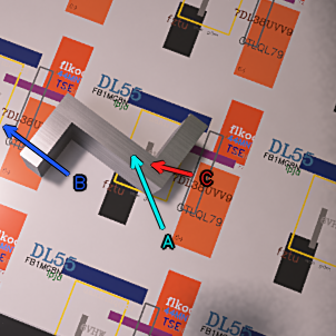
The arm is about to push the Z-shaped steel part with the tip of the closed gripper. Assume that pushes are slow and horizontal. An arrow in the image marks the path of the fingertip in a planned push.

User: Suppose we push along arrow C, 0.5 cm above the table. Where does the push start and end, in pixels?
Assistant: From [191, 174] to [153, 164]

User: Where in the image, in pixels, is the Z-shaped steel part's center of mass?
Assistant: [110, 148]

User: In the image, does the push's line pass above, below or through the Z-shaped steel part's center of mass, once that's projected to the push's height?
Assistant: Through it

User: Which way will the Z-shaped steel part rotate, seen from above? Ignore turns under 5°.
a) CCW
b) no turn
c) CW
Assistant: b
